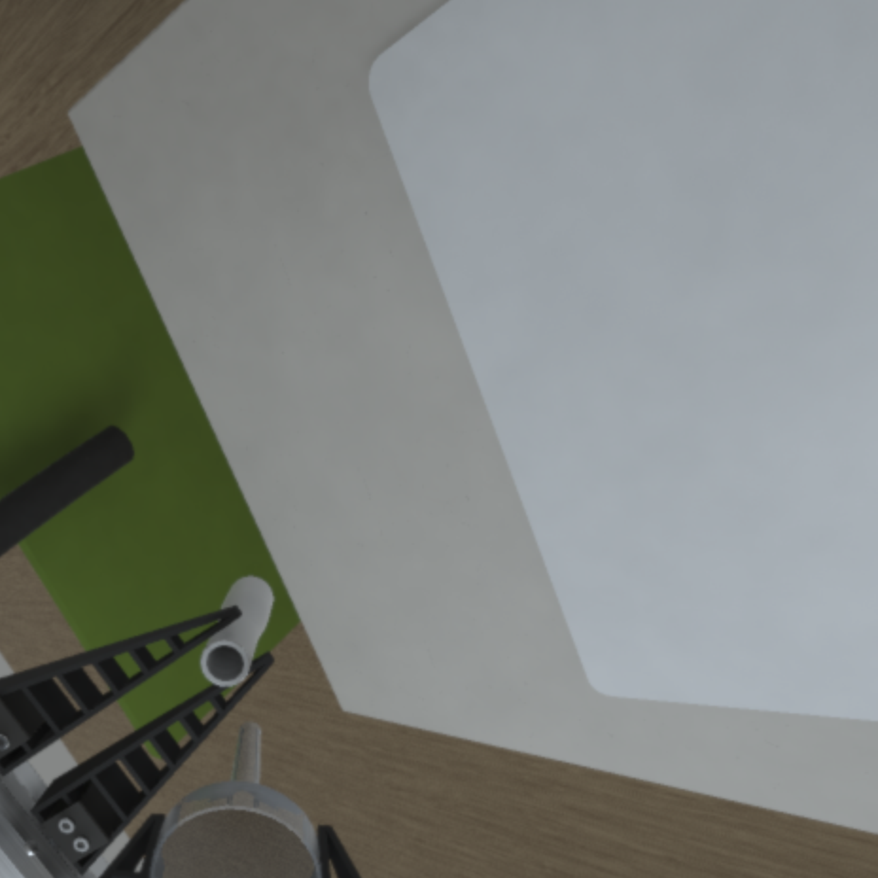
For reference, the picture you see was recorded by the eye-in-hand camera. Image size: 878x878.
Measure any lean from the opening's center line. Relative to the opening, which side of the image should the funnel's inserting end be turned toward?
Right
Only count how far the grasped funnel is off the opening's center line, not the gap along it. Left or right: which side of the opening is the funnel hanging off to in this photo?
right
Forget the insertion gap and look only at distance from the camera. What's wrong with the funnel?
Too far from the camera.
